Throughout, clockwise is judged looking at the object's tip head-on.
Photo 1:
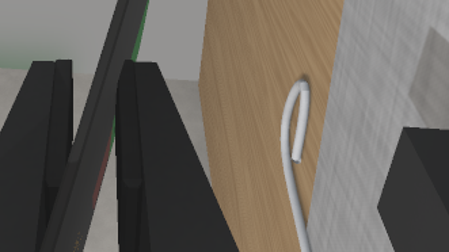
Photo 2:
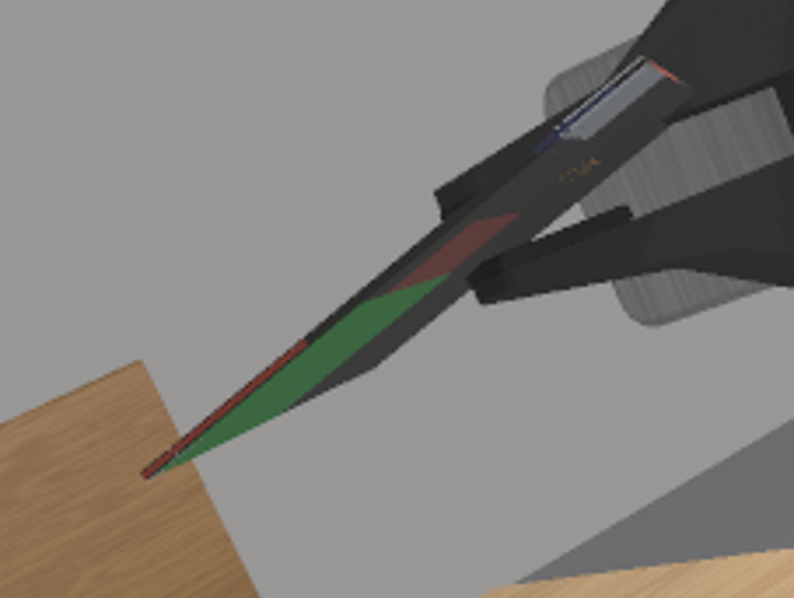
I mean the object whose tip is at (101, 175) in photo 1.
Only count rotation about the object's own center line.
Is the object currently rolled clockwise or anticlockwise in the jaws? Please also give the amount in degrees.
16.7° anticlockwise

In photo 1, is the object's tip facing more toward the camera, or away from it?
Away

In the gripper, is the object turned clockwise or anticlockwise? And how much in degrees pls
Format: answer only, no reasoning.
16.7° anticlockwise
